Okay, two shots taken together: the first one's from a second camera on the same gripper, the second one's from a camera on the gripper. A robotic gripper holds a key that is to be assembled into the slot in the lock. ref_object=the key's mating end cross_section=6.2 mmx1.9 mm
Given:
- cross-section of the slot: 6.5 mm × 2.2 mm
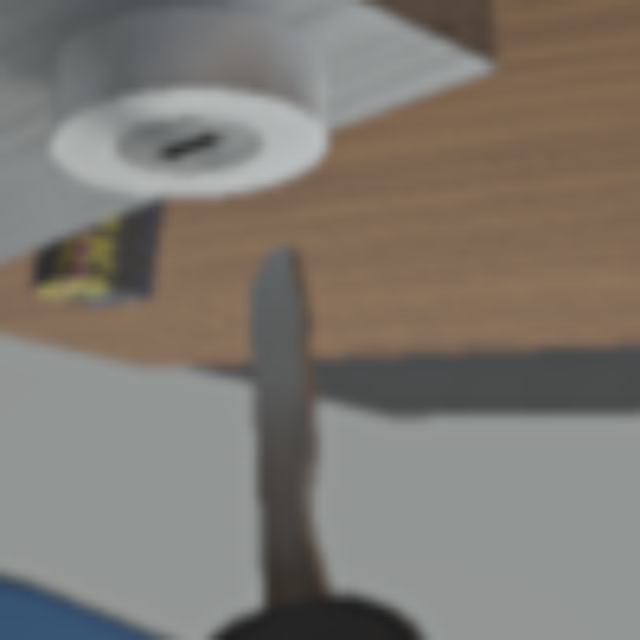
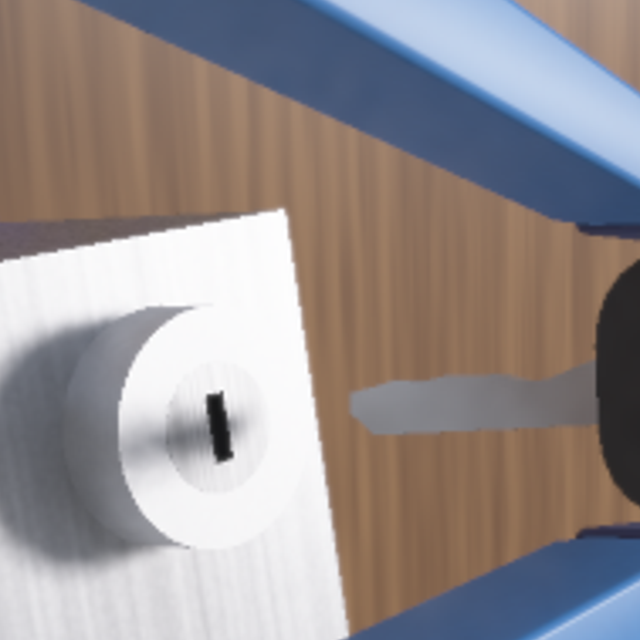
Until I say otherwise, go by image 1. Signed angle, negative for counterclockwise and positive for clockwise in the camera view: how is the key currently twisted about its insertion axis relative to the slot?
12°
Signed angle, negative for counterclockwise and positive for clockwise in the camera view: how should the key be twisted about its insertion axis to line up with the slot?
-12°
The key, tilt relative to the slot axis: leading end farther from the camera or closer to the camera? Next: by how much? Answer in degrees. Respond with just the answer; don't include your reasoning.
5° farther
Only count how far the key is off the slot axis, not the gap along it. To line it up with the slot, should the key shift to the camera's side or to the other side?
the camera's side
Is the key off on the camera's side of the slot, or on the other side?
the other side
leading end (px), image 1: (284,250)
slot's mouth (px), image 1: (189,146)
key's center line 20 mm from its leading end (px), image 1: (295,473)
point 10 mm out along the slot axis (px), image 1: (190,260)
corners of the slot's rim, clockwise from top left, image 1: (151,154), (207,131), (226,138), (171,161)
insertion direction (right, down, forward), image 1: [-0.04, -1.00, 0.07]
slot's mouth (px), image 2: (218,427)
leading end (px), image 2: (358,403)
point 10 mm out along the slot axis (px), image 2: (298,429)
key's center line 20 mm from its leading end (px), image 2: (513,393)
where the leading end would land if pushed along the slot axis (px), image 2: (308,402)
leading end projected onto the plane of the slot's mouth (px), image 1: (282,180)
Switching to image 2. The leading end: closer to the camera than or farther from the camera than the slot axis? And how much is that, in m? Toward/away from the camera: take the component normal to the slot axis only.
0.0109 m farther
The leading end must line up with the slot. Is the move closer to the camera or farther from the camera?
closer
